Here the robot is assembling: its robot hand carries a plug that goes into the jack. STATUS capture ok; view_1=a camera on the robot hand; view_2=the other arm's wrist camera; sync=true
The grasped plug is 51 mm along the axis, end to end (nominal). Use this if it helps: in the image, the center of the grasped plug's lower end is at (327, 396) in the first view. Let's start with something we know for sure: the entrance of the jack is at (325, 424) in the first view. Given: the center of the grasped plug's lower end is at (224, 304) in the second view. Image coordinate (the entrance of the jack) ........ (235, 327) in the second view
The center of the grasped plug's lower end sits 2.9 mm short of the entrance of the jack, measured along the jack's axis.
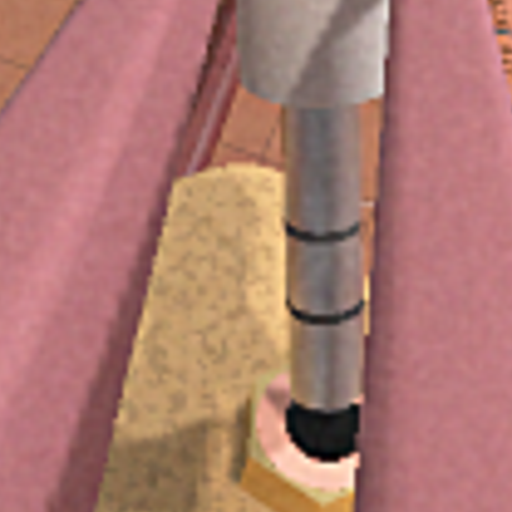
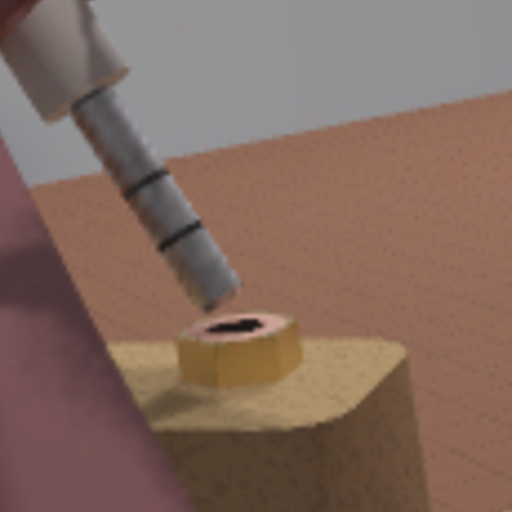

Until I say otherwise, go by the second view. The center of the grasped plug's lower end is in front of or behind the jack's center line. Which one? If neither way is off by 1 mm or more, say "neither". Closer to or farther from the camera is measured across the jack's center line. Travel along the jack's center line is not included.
neither
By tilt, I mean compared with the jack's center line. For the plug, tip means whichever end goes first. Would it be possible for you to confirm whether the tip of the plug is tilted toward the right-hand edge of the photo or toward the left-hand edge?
It is tilted toward the right-hand edge.
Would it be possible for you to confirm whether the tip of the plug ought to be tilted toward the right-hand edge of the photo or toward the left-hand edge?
It ought to be tilted toward the left-hand edge.
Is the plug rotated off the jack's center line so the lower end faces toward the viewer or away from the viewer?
Toward
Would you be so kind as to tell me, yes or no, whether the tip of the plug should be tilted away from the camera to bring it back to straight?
Yes
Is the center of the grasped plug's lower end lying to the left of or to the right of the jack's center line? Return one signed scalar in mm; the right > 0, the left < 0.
-0.9
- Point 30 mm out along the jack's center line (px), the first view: (405, 216)
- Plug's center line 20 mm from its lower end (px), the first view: (322, 185)
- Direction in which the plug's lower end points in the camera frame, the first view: [0.00, 0.94, 0.35]
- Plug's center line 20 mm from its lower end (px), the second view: (132, 163)
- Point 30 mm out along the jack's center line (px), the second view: (195, 80)
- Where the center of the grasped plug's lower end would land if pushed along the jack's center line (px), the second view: (228, 327)
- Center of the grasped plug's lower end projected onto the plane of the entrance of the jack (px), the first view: (320, 414)
